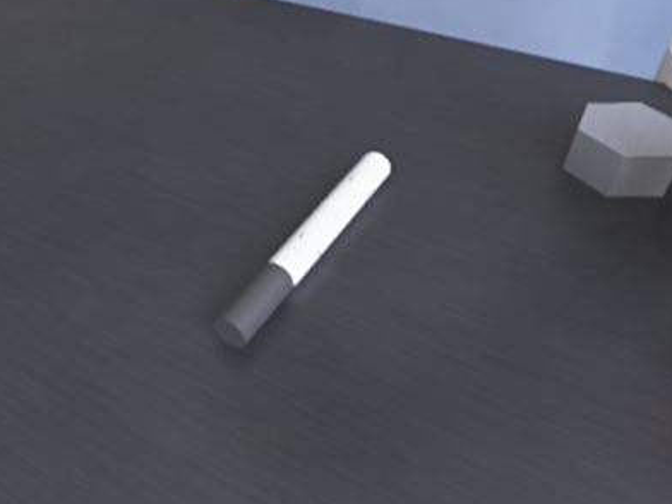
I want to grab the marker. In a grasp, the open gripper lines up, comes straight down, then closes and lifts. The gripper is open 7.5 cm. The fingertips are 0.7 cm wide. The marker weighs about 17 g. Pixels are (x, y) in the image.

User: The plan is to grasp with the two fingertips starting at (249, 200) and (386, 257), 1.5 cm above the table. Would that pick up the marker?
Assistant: No.
